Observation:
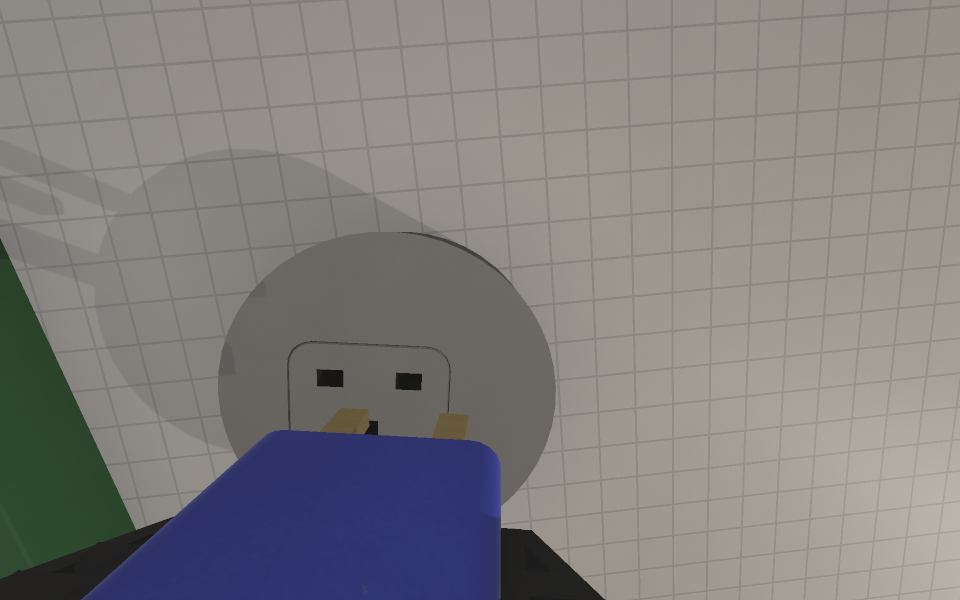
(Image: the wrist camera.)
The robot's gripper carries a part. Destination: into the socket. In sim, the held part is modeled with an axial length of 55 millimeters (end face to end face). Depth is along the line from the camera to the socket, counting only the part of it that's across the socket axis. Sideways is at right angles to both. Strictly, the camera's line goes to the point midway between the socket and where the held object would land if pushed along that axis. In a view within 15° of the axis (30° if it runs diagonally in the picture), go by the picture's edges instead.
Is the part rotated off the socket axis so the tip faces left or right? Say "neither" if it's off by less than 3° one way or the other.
right

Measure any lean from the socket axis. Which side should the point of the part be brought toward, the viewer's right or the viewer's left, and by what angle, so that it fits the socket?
The viewer's left, 4°

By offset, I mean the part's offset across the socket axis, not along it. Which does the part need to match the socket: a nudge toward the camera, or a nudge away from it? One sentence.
It needs a nudge away from the camera.

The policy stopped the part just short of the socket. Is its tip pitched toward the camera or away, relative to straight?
Its tip is pitched toward the camera.

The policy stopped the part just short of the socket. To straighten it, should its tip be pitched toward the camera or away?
Its tip should be pitched away from the camera.
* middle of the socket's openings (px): (369, 411)
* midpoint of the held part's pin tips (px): (405, 457)
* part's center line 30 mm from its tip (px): (352, 584)
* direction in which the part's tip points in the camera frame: [0.04, -0.19, 0.98]
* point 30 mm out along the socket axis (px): (330, 480)
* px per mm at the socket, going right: 3.5

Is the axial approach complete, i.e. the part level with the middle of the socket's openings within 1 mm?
no
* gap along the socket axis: 24 mm
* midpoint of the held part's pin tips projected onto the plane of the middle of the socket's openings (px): (419, 407)
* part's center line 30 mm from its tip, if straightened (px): (369, 580)
